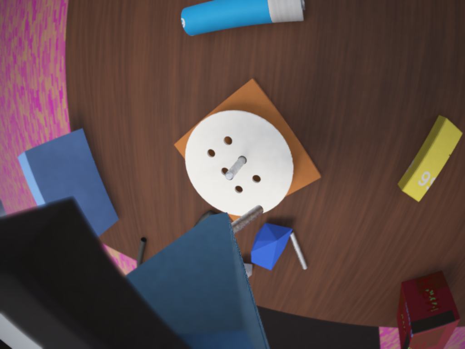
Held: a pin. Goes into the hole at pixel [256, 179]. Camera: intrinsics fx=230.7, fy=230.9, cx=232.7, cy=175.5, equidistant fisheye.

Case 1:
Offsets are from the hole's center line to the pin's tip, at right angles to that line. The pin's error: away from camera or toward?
Toward the camera.
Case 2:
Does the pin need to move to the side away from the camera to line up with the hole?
Yes
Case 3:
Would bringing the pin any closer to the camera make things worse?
Yes
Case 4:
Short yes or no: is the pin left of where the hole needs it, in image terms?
No
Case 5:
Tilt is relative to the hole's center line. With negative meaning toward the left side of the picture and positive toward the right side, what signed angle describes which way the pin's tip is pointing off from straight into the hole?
+20°
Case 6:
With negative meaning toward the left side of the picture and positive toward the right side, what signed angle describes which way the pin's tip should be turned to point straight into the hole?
-20°
